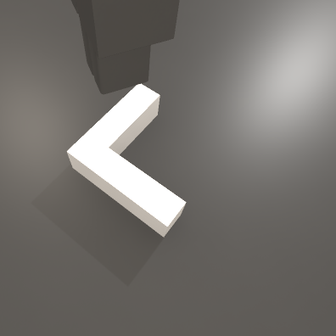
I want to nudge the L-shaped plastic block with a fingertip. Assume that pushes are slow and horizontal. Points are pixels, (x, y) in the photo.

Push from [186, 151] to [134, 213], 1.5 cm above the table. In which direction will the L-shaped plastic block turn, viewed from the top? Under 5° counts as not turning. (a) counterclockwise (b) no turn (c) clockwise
c
